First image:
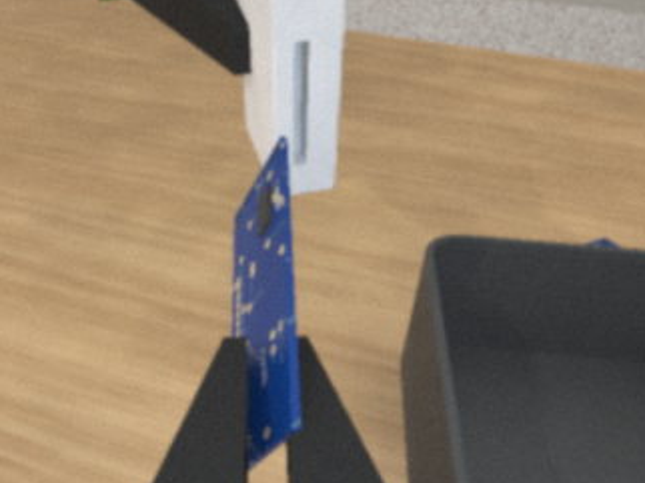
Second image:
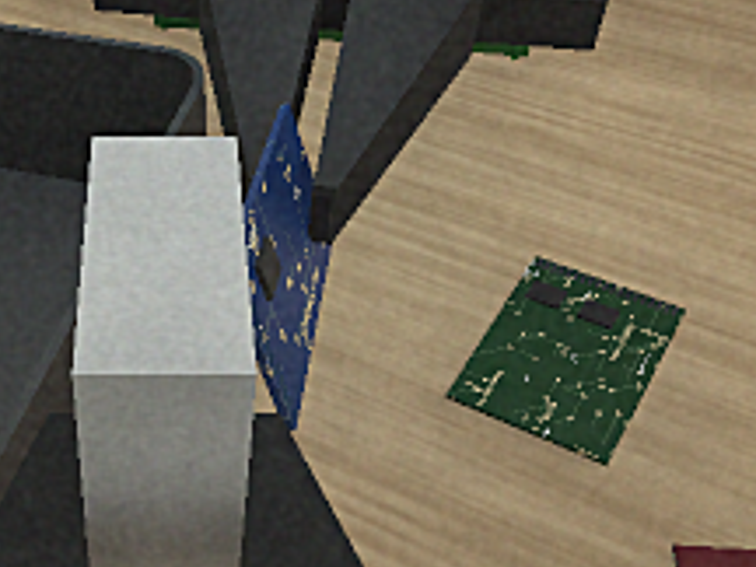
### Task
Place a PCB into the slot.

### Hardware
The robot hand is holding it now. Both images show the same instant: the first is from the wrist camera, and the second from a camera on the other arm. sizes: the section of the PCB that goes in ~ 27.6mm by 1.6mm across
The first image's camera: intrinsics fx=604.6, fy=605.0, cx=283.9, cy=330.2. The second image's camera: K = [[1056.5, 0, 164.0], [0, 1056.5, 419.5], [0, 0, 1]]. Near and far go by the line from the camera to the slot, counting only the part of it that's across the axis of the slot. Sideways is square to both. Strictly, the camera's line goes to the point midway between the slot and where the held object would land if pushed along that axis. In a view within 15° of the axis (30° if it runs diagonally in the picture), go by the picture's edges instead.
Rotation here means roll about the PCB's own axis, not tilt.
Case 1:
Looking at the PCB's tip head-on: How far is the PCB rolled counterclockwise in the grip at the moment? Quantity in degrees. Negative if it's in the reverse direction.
24

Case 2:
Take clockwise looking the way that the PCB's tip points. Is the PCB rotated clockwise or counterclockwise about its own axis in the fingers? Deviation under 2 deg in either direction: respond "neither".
clockwise
